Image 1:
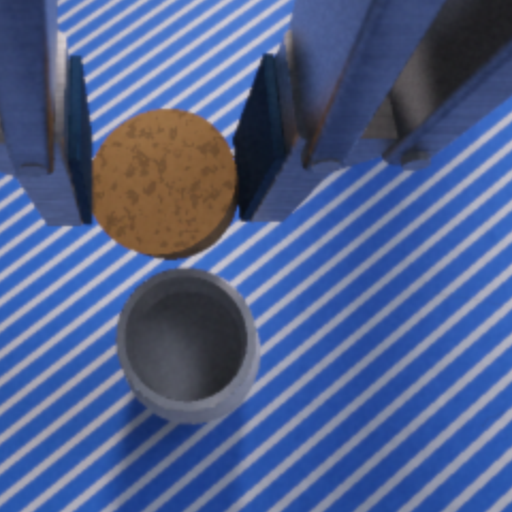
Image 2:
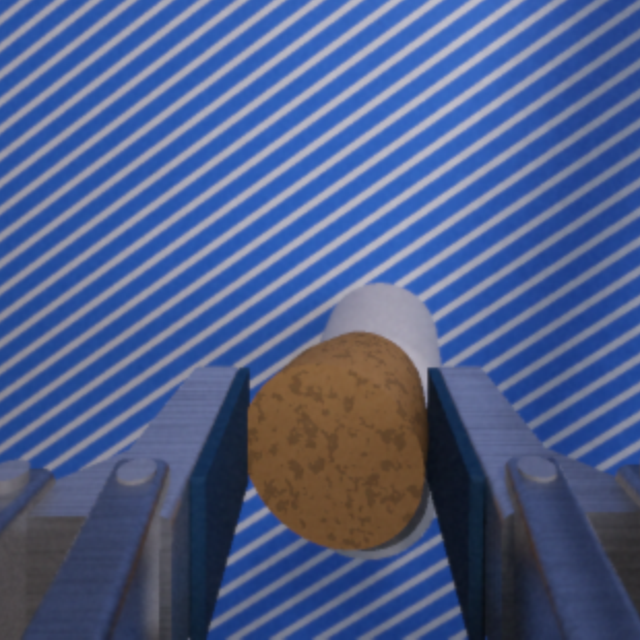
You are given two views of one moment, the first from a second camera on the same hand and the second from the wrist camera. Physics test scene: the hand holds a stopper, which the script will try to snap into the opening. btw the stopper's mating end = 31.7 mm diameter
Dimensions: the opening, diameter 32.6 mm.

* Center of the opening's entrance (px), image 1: [185, 336]
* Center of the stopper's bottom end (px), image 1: [184, 207]
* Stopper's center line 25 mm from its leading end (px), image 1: [159, 179]
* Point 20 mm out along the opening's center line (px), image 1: [182, 328]
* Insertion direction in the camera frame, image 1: [0.09, 0.33, 0.94]
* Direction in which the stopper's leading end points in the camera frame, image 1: [0.27, 0.27, 0.92]
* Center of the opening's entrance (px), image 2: [362, 486]
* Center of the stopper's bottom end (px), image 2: [366, 387]
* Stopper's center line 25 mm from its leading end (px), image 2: [329, 456]
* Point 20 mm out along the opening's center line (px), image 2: [355, 545]
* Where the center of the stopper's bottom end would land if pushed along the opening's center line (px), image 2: [370, 360]
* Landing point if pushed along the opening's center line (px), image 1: [186, 223]
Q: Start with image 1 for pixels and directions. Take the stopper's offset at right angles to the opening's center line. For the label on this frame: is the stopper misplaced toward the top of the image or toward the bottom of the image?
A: Top
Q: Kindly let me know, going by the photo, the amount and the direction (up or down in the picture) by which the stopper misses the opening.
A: Up, 31.3 mm
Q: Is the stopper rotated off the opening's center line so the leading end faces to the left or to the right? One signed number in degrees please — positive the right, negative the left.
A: 11
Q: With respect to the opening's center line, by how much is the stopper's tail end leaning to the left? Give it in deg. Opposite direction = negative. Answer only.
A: 11
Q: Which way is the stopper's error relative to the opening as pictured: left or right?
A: Right
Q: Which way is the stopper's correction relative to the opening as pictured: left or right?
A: Left
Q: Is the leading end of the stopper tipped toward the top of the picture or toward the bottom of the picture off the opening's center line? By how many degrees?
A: Up, 3°
